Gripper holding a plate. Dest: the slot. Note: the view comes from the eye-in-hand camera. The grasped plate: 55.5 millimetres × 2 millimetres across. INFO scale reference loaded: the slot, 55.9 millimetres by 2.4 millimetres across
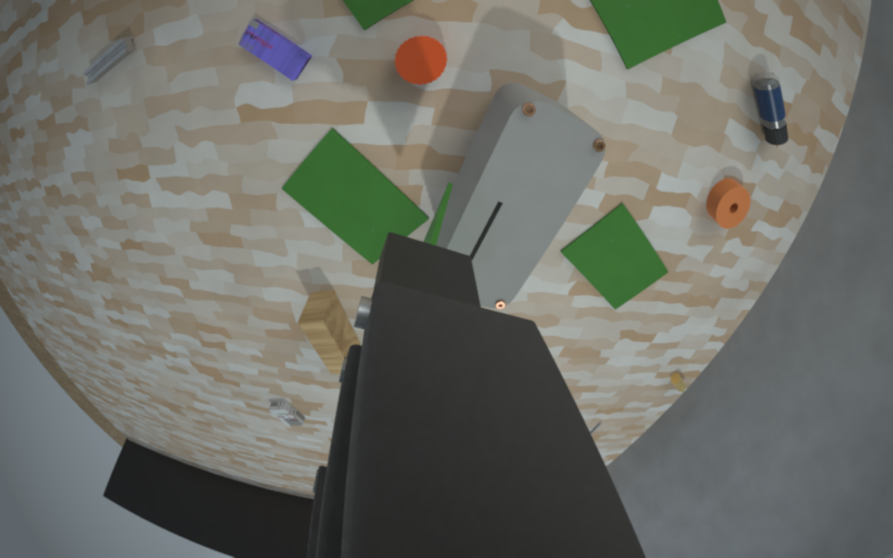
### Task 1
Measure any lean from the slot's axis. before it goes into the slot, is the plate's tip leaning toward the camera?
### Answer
no

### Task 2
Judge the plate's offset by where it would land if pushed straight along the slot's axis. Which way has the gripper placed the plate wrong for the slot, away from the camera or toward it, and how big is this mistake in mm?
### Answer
Toward the camera, 11.0 mm.

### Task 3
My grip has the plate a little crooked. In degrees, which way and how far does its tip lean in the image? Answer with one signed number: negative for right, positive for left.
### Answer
-6°

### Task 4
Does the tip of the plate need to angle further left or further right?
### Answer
Further left

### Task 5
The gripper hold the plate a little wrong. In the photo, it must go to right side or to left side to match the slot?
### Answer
Right side
